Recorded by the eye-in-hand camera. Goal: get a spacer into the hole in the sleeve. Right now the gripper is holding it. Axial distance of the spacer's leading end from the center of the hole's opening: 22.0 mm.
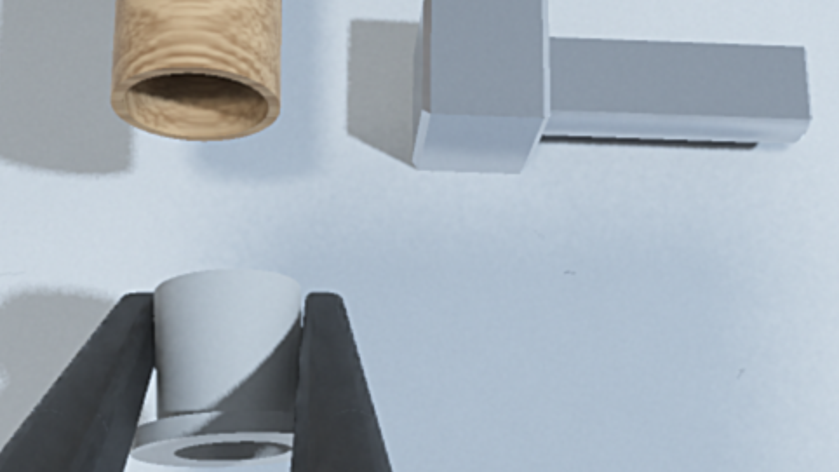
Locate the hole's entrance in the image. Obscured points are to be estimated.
(196, 106)
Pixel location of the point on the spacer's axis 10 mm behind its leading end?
(230, 389)
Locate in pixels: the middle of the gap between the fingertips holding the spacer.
(234, 314)
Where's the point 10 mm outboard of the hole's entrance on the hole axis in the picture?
(193, 193)
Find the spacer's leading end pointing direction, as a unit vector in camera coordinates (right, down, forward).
[-0.06, -0.96, 0.26]
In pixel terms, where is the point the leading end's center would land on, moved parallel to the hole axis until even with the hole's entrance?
(232, 88)
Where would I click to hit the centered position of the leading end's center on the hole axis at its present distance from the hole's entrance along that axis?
(189, 303)
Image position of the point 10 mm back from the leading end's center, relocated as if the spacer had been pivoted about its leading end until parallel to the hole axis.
(225, 389)
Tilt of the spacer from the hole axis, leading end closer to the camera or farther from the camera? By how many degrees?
0 degrees
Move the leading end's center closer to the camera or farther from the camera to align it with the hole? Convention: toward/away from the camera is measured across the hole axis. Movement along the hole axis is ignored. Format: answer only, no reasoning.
farther
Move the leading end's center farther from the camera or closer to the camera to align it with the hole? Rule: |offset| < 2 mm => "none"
farther
